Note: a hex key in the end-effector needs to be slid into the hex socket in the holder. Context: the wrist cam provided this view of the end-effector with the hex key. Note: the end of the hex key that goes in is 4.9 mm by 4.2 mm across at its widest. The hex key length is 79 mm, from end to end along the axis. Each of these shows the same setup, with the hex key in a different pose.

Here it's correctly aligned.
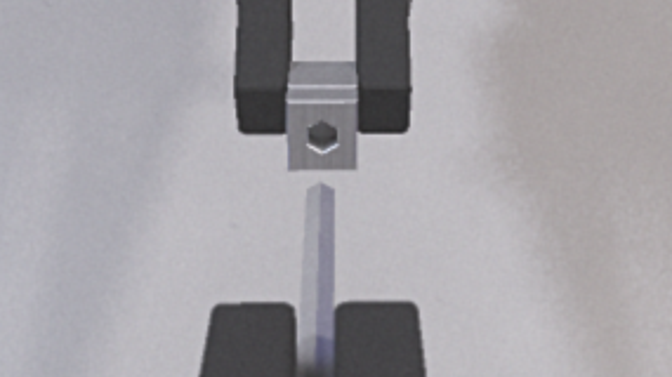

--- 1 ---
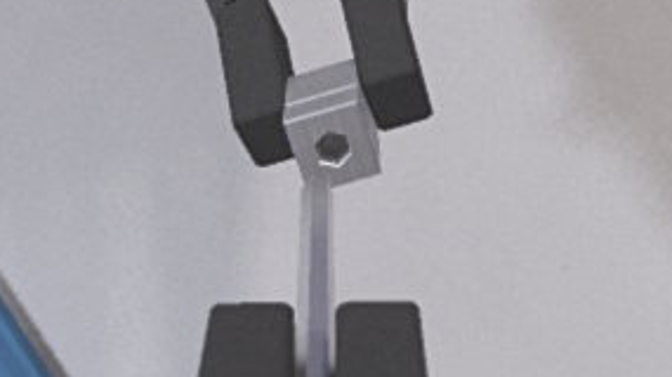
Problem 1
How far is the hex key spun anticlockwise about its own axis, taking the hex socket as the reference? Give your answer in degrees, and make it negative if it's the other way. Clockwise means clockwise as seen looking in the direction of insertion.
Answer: +2
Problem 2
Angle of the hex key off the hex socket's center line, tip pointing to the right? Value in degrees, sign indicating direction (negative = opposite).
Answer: 0
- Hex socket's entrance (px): (332, 149)
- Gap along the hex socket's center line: 5 mm

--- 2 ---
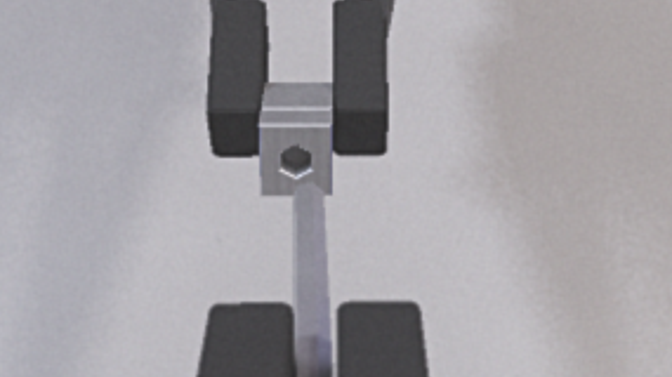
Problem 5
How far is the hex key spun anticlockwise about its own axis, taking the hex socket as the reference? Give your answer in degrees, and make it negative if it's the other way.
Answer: -14
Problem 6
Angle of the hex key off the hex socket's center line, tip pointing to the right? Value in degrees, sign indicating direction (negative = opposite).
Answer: -2
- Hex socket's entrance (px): (295, 161)
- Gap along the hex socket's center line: 19 mm

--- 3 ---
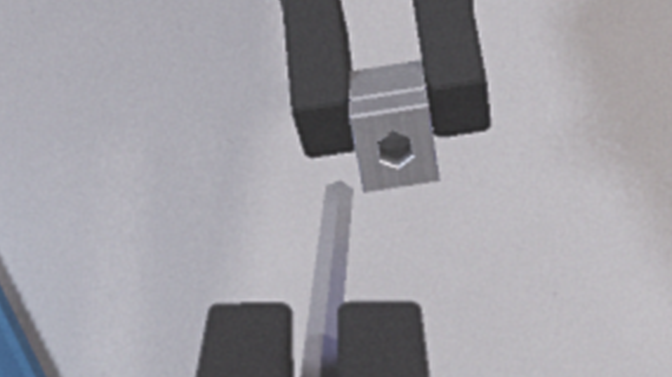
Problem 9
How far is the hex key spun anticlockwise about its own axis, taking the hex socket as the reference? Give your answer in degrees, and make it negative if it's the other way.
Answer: -16
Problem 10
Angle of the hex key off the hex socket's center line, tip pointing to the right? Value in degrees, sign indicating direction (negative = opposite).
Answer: +2
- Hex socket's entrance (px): (395, 149)
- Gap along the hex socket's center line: 2 mm
